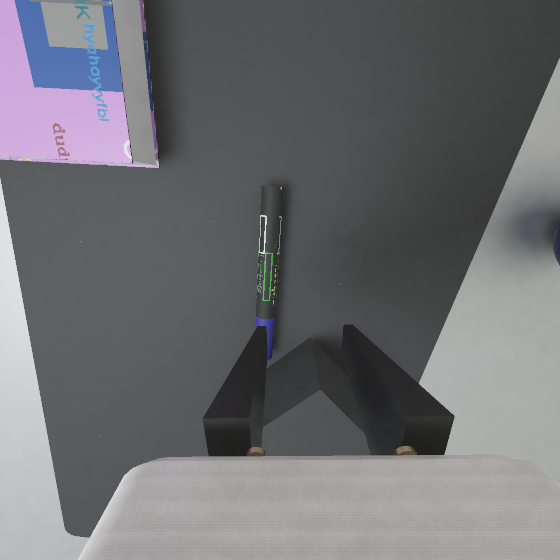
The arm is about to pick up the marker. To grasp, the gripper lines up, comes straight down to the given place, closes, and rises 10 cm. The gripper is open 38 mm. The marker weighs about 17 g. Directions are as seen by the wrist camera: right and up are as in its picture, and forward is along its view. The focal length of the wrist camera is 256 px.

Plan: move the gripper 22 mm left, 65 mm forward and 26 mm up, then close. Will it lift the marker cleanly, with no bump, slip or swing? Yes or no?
No
